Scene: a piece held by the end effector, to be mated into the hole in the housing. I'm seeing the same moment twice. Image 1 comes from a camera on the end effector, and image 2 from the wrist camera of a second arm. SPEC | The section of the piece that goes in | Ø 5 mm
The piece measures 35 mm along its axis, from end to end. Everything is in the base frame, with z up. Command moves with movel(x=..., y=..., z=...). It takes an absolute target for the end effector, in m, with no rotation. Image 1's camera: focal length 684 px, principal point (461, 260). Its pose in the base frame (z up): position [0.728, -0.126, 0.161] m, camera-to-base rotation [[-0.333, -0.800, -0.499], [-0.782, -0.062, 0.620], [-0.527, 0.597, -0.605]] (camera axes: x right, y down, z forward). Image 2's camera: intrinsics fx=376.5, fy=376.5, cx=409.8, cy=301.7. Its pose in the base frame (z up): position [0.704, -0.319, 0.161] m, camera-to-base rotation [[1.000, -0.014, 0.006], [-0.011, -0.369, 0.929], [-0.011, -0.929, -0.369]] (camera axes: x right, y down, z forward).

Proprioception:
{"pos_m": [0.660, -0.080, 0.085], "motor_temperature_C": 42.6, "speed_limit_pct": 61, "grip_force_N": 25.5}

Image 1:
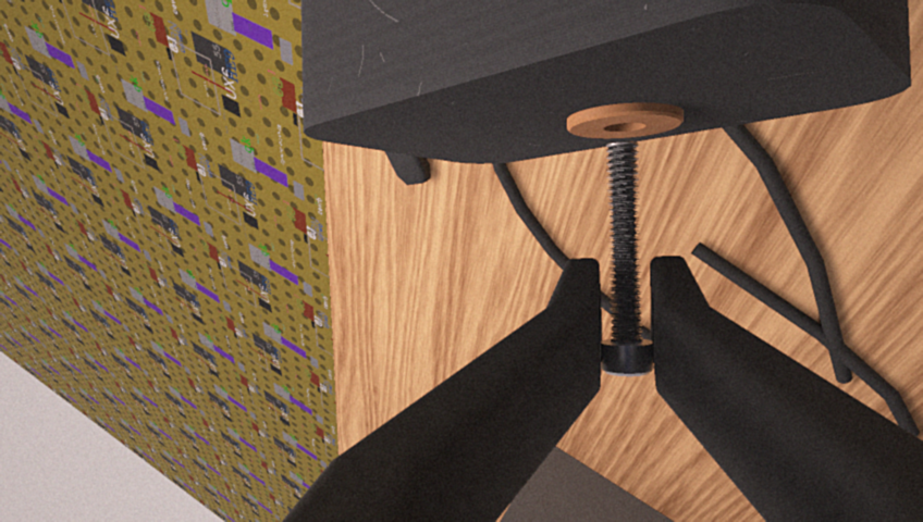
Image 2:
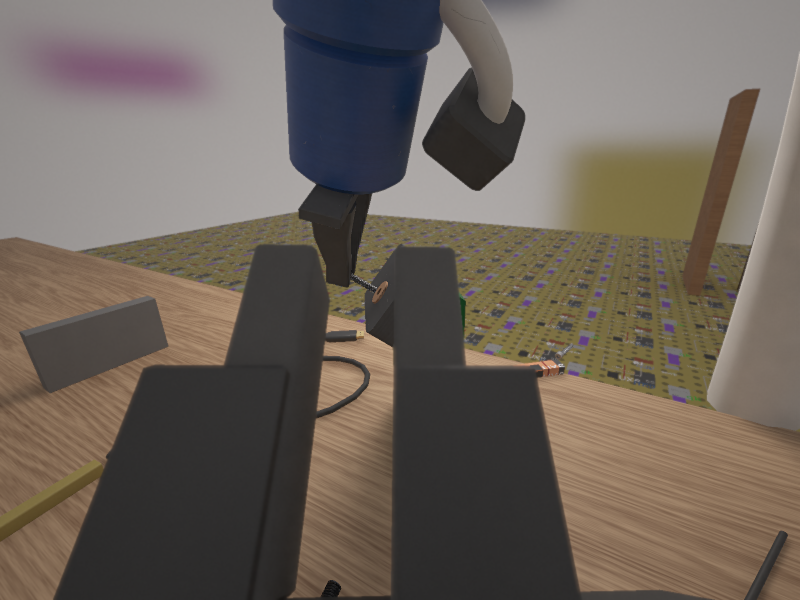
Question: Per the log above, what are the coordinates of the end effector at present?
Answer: [0.660, -0.080, 0.085]
